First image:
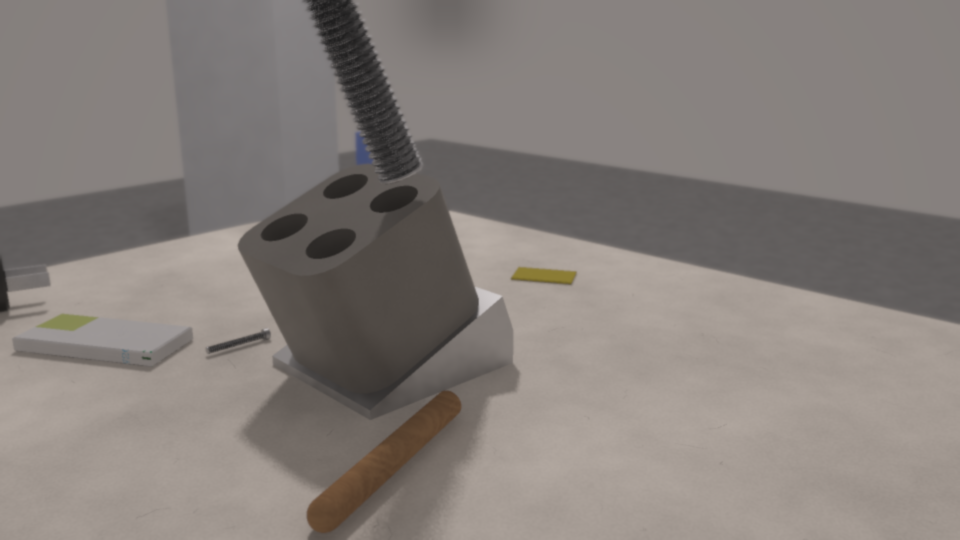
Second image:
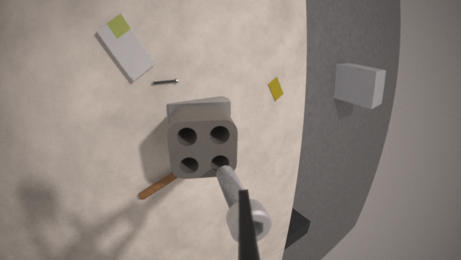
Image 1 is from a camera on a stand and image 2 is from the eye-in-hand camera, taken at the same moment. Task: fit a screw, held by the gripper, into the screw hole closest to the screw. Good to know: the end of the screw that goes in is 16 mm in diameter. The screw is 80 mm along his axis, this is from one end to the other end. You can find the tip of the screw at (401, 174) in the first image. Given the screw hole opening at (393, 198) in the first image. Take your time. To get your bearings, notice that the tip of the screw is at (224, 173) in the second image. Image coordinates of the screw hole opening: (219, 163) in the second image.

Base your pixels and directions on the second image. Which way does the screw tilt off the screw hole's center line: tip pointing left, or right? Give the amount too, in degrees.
Left, 4 deg

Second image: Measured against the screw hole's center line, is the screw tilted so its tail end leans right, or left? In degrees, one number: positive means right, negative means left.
4

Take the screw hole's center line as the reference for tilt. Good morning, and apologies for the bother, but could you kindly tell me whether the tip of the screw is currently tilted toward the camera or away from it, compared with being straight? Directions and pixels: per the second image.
Away

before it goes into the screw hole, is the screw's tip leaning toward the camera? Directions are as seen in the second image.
no

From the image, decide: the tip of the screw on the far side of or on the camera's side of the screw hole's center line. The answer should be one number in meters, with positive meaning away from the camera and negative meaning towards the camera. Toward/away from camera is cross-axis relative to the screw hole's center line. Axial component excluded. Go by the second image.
0.006

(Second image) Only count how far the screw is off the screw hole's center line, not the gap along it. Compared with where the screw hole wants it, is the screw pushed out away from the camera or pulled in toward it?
Pushed out

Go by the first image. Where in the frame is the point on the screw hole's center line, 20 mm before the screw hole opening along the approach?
(373, 146)

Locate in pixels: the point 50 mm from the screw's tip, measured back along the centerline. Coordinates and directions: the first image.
(340, 26)

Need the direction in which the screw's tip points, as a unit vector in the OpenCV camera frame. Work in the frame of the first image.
[0.34, 0.85, 0.40]

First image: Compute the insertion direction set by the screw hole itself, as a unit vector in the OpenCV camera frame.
[0.27, 0.81, 0.53]

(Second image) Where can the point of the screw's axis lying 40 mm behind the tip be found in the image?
(235, 195)

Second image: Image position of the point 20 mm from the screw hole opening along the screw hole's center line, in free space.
(223, 175)

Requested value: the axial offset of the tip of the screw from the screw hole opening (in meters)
0.009 m

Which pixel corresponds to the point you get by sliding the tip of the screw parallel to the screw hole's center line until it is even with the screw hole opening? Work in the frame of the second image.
(223, 168)

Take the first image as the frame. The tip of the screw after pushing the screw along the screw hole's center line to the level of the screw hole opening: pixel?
(410, 196)
